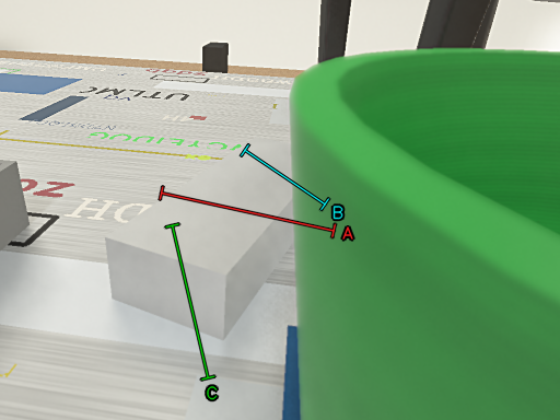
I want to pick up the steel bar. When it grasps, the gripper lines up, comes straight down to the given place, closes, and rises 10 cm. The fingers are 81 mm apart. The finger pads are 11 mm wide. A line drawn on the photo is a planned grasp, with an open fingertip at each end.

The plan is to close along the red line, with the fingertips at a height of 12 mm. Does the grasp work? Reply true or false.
true
